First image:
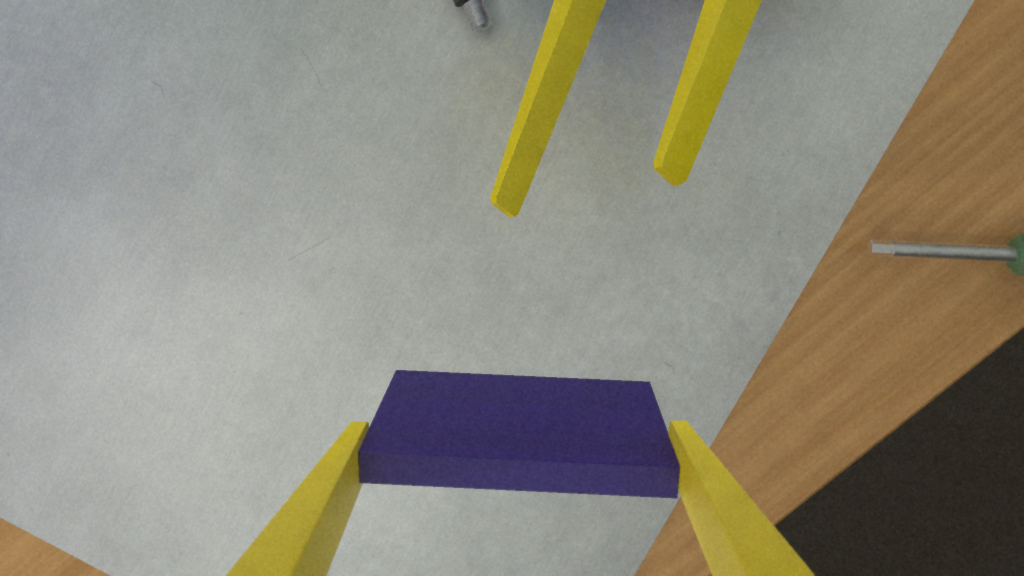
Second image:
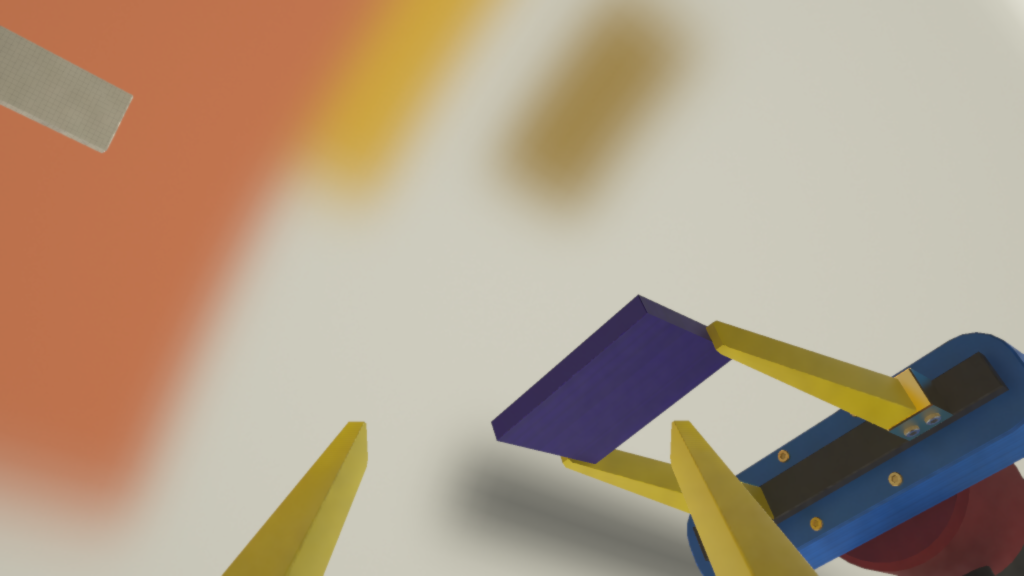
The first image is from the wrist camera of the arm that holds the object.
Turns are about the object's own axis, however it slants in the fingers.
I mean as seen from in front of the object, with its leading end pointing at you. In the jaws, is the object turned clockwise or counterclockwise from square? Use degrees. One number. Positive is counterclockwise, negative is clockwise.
2.5
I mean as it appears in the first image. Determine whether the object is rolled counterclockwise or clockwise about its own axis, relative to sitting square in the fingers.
Clockwise
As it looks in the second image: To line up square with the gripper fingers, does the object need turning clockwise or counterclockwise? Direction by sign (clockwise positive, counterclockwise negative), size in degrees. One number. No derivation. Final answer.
2.5
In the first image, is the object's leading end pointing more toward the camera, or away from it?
Away
